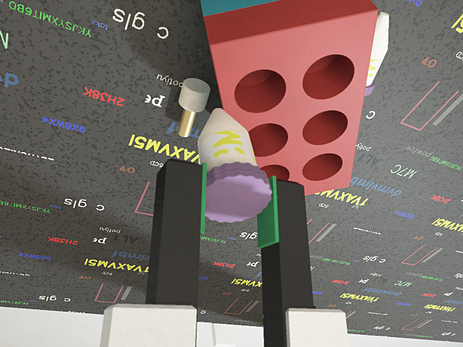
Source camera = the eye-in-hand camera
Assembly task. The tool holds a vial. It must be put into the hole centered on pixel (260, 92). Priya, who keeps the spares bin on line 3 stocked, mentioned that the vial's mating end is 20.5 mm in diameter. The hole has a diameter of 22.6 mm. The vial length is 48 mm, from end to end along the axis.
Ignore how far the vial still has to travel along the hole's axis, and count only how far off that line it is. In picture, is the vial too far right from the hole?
No

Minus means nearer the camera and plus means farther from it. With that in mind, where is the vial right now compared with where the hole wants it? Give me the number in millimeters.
+1.4 mm
